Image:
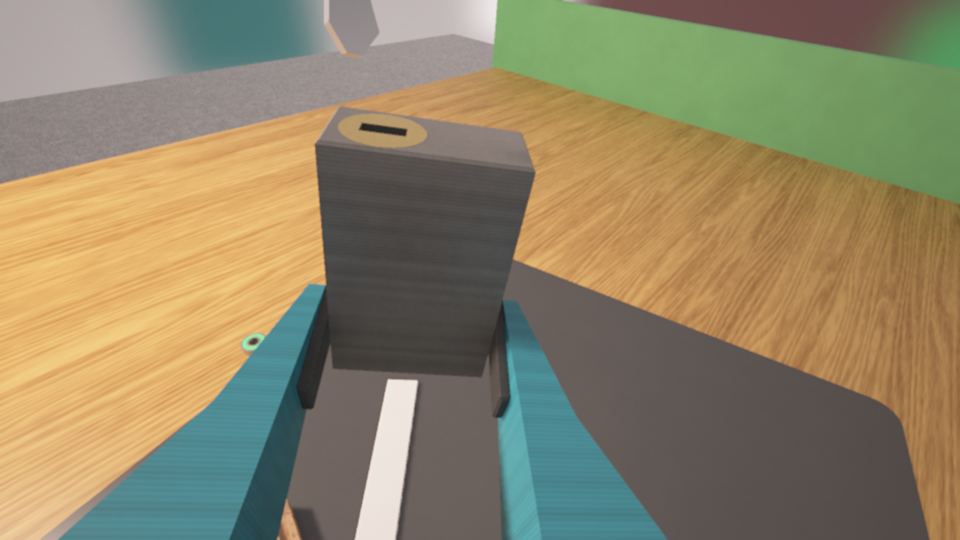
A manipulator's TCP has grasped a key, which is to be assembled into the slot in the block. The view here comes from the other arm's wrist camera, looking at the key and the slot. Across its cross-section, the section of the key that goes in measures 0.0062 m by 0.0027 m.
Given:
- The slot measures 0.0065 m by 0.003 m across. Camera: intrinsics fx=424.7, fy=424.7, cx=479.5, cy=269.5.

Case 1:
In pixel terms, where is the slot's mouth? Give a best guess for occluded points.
(383,129)

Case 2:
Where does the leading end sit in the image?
(351,55)

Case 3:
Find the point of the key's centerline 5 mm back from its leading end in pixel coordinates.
(352,10)

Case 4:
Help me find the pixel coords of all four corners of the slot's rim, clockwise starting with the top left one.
(361,122), (407,129), (406,137), (358,130)

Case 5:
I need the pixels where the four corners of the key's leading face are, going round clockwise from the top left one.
(341,54), (346,52), (362,55), (356,57)

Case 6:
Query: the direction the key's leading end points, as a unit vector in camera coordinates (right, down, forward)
[-0.12, 0.94, 0.32]

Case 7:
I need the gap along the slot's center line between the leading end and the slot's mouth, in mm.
9.1 mm

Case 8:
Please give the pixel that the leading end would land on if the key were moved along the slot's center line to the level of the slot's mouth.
(353,125)

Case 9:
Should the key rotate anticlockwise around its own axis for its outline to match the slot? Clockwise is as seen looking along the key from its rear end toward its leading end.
No

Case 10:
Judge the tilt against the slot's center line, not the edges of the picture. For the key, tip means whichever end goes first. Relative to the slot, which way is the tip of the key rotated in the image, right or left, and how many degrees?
Left, 2 degrees

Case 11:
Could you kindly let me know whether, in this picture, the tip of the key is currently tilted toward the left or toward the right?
The tip is tilted toward the left.

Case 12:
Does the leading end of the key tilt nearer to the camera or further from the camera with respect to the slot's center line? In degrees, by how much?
Nearer, 19°

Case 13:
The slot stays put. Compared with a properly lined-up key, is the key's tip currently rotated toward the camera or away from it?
The tip is rotated 19° toward the camera.
